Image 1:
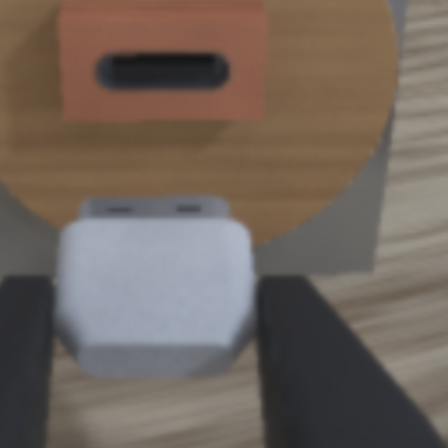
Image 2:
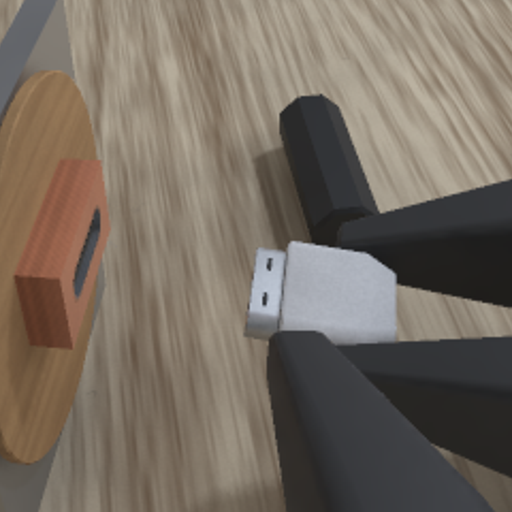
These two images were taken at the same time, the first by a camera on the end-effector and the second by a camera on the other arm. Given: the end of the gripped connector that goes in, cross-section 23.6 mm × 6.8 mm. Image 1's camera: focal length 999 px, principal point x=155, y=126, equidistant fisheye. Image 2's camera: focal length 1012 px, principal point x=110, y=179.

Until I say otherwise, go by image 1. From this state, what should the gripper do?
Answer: Swing the gripped connector's tail end 8.0 degrees toward the camera, pivoting on its leading end. Shift the gripped connector 1.6 mm right and 6.3 mm toward the camera. Then guide it straight in.
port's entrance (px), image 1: x=163, y=71
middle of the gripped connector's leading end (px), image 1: x=154, y=211
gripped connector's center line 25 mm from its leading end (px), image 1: x=155, y=336
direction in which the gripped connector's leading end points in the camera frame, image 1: [0.00, -0.63, 0.78]
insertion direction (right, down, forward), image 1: [0.00, -0.51, 0.86]
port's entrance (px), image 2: x=87, y=251
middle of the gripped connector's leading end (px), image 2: x=250, y=290
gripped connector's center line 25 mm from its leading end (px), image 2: x=370, y=311
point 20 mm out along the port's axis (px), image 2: x=179, y=258
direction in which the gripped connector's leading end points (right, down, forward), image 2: [-0.98, -0.16, 0.13]
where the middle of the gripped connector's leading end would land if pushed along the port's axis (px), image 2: x=89, y=277
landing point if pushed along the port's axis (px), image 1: x=154, y=101
